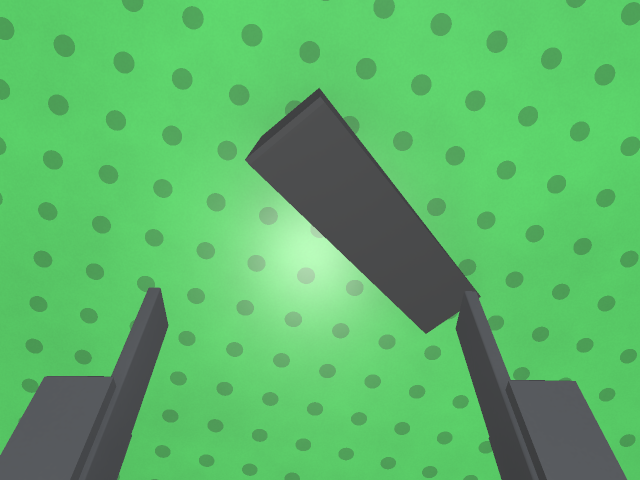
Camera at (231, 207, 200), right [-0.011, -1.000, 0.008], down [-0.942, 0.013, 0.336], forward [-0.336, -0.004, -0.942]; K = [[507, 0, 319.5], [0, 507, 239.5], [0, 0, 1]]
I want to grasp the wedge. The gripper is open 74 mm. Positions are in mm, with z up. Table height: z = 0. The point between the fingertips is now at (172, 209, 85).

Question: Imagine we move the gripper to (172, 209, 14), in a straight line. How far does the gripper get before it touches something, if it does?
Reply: About 62 mm

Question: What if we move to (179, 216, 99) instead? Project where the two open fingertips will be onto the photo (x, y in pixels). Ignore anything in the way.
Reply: (111, 306) and (446, 310)

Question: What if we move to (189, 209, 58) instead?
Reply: (185, 212) and (438, 215)
